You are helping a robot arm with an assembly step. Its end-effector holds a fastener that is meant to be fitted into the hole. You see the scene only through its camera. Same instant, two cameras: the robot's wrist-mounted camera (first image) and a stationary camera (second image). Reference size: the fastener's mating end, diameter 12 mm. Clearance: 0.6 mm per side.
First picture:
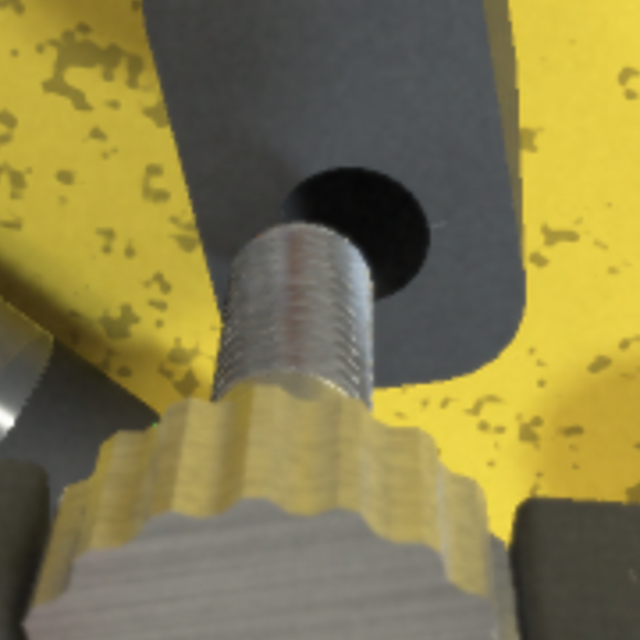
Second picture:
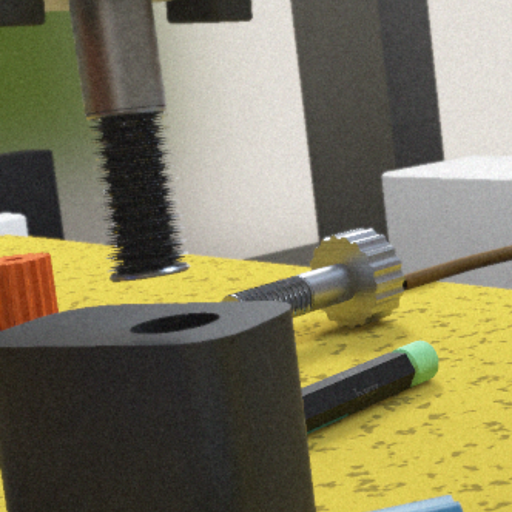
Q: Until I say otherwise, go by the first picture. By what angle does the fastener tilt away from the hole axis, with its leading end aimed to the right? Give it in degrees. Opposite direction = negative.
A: -2
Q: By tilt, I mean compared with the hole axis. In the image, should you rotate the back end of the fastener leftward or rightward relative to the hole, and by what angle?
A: Leftward, 2°
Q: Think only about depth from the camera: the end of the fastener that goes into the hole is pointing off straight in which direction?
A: Away from the camera
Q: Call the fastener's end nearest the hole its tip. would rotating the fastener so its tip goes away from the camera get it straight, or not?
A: no
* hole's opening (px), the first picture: [352, 236]
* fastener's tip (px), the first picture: [300, 285]
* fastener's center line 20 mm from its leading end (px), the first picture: [290, 409]
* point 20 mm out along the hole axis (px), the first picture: [336, 363]
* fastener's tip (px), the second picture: [150, 275]
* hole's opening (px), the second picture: [175, 323]
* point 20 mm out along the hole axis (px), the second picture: [158, 194]
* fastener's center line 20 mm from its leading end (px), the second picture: [131, 143]
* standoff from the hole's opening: 8.3 mm
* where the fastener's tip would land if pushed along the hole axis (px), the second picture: [157, 329]
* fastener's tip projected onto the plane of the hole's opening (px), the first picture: [308, 236]
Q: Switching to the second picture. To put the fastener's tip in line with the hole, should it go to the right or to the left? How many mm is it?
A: 2.7 mm right
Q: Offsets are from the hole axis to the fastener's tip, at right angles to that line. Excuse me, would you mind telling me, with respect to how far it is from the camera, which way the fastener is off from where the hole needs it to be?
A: Too near the camera
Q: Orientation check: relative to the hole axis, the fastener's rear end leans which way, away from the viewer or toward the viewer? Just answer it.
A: away
